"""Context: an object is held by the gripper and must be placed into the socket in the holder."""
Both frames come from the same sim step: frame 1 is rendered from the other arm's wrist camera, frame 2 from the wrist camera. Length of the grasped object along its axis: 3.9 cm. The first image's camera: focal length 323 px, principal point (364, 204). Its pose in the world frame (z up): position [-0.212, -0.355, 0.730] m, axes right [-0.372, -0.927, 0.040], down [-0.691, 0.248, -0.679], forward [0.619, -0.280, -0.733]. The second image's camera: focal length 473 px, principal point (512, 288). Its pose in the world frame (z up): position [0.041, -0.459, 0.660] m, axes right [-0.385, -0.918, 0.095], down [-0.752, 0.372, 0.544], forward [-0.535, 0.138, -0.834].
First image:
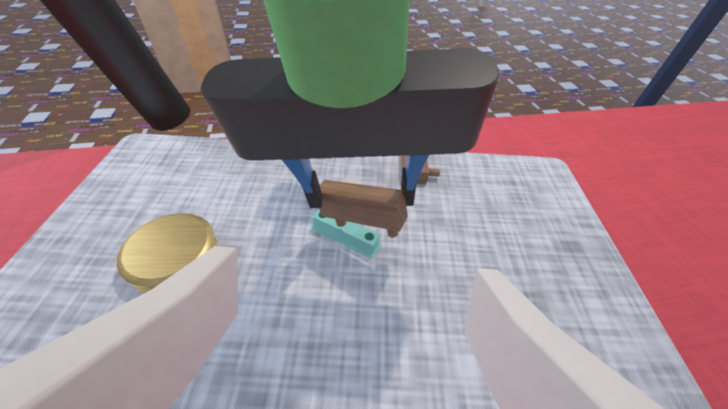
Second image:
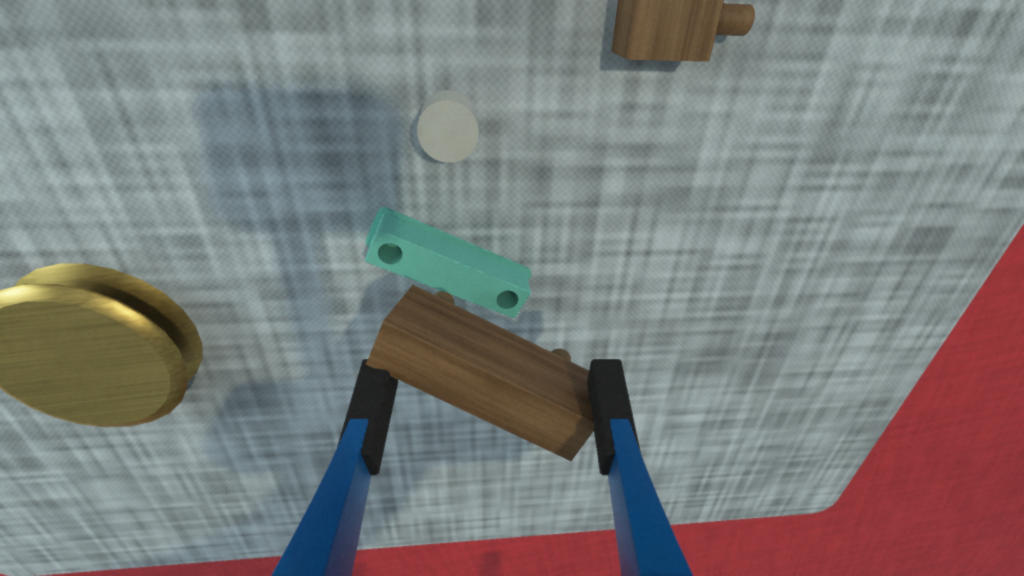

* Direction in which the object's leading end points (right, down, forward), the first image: [0.19, 0.77, 0.61]
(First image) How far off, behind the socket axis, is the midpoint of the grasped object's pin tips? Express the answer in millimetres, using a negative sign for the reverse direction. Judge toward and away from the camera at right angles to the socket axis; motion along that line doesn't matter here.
-15
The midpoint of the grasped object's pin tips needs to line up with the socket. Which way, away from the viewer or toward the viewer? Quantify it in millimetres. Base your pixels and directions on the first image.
15 mm away
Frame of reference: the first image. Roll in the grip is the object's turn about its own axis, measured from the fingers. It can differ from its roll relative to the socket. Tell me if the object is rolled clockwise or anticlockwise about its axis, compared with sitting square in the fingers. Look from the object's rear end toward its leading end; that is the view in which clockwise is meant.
Clockwise
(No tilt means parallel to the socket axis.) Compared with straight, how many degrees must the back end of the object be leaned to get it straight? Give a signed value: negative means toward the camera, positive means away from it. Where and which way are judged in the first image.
-8.9°
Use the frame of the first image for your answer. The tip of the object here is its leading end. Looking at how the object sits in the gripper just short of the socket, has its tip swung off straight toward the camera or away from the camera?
Its tip has swung 8.9° toward the camera.
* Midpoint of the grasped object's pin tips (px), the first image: (366, 229)
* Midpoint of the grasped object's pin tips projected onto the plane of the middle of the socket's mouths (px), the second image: (499, 307)
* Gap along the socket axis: 14 mm
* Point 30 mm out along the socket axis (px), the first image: (345, 202)
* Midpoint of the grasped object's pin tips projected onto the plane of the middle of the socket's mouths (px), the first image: (365, 239)
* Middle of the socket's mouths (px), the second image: (451, 277)
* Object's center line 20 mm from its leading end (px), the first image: (361, 210)
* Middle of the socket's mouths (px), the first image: (345, 225)
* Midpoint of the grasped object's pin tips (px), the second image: (502, 329)
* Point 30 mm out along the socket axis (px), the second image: (450, 326)
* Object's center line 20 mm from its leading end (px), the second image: (492, 358)
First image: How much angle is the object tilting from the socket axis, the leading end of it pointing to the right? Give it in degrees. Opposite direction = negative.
13.5
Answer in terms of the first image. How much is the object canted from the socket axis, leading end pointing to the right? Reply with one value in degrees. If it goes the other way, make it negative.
13.5
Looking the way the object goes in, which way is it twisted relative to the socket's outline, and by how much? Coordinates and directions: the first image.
Counterclockwise, 3.4°
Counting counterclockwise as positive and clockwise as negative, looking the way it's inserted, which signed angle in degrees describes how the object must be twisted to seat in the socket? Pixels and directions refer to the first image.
-3.4°
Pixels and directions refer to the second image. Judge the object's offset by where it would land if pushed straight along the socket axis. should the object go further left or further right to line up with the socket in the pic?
further left
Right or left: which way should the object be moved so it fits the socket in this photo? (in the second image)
left
